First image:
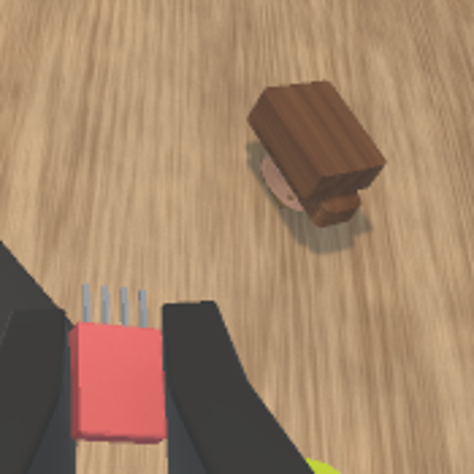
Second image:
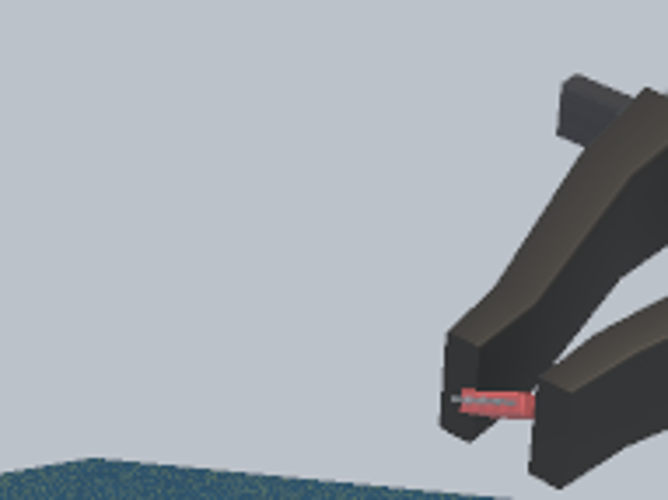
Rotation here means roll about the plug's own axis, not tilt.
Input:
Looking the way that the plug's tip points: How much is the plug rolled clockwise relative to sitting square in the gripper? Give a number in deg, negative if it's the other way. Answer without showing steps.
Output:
22
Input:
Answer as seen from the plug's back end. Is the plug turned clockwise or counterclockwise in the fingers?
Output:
clockwise
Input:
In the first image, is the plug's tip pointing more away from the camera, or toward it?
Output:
away
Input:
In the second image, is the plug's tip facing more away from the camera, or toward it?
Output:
toward
